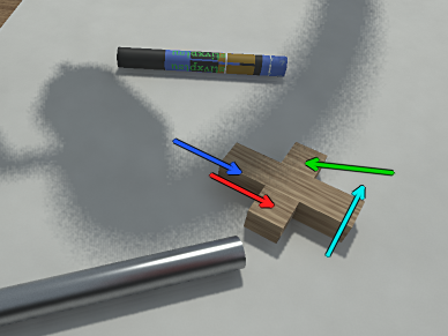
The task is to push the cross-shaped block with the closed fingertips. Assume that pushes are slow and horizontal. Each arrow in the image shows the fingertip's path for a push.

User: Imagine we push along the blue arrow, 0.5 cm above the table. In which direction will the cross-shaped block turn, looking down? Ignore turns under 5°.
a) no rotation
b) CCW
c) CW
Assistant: a
